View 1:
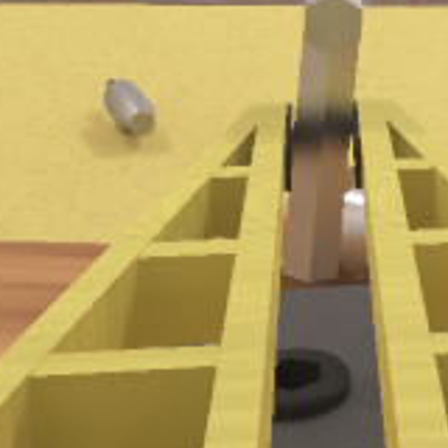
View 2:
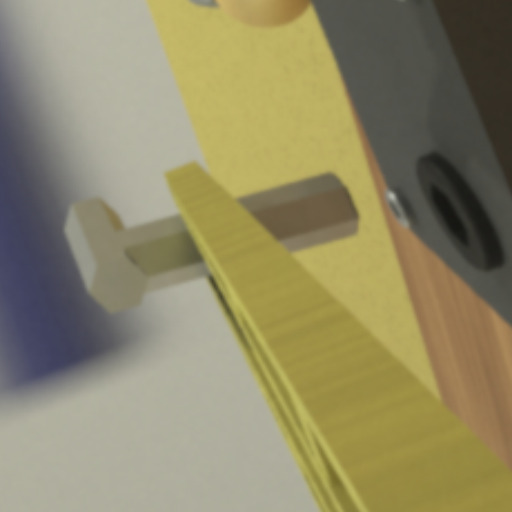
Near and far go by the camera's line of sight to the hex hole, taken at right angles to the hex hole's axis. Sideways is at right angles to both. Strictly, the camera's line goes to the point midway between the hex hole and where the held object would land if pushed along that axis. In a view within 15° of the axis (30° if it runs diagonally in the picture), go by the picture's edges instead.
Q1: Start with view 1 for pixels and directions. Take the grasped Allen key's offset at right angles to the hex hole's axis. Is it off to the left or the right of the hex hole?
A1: right

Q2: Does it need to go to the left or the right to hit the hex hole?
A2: left

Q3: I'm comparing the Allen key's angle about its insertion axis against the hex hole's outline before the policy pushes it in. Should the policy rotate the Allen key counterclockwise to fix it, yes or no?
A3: Yes.

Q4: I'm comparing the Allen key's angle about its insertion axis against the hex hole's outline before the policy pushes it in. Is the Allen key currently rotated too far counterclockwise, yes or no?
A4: No.

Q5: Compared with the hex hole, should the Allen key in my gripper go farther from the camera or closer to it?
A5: It should go closer to the camera.

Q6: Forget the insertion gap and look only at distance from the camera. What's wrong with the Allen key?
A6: Too far from the camera.

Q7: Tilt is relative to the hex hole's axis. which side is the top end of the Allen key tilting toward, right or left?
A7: right

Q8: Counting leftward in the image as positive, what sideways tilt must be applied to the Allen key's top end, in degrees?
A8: 6°

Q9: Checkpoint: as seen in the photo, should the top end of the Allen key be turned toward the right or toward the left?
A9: left
